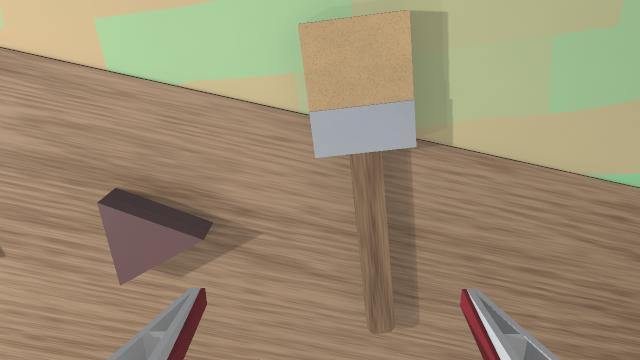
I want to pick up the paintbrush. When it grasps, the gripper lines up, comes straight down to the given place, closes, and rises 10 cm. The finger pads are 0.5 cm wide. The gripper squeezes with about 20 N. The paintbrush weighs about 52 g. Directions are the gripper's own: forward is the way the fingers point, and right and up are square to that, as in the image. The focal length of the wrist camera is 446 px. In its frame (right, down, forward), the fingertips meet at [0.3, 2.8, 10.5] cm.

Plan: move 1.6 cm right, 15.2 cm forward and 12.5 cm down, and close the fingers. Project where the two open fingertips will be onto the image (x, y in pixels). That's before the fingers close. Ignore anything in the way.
[311, 319] and [403, 319]

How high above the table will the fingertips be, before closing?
0.9 cm

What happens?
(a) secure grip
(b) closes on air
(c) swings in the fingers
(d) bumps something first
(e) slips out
a

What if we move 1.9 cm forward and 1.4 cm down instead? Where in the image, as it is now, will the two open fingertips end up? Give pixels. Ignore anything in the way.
[228, 297] and [438, 298]

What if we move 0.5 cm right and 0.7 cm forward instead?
[235, 280] and [475, 281]

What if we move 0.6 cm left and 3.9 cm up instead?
[159, 139] and [449, 137]

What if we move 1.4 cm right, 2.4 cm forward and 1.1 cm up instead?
[273, 212] and [490, 212]

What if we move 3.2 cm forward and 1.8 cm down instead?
[238, 283] and [427, 284]

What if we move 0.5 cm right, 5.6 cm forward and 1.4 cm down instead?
[264, 237] and [430, 237]
